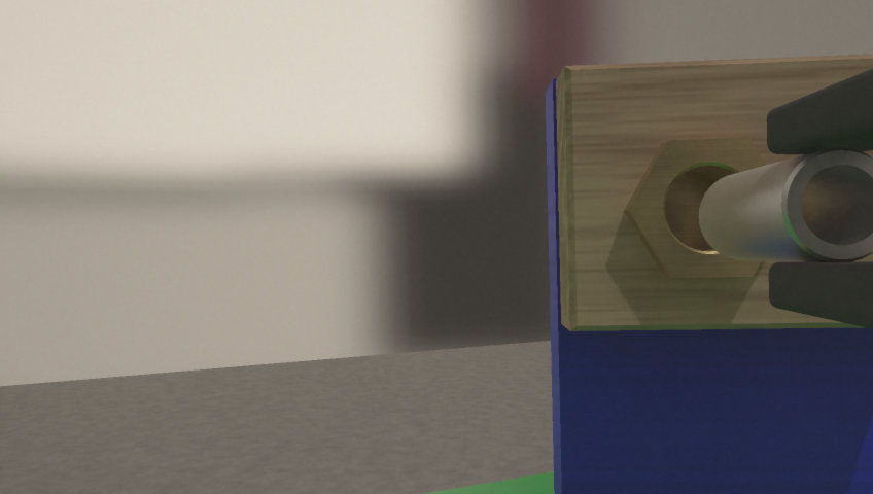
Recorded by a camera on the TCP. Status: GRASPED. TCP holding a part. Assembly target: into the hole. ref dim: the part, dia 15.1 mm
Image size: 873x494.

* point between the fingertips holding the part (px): [810, 208]
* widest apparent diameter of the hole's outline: 89 px
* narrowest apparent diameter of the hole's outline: 86 px
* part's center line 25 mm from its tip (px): [830, 206]
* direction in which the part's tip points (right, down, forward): [0.03, 0.01, 1.00]
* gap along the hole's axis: 10 mm
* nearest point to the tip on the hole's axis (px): [731, 204]
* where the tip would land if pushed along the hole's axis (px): [720, 219]
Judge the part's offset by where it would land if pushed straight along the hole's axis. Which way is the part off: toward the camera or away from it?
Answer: Away from the camera, 2 mm.
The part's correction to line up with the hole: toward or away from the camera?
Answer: Toward
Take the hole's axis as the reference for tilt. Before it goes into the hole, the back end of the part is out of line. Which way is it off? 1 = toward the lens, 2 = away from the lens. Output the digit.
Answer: 2
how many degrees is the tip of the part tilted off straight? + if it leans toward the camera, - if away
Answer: +2°
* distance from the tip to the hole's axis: 3 mm
